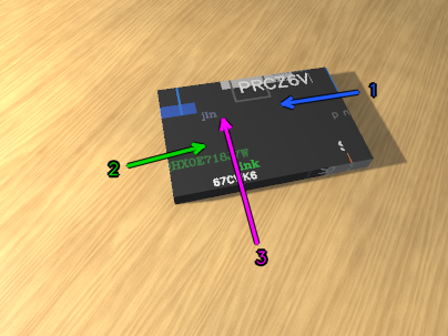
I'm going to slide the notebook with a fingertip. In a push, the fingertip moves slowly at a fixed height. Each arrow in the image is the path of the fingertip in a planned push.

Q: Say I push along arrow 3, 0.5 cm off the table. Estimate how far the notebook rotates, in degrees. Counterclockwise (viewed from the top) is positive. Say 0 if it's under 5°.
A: -36

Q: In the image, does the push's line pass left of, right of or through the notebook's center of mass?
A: Left of it

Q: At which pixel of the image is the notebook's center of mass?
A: (259, 127)

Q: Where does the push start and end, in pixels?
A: From (256, 243) to (223, 119)
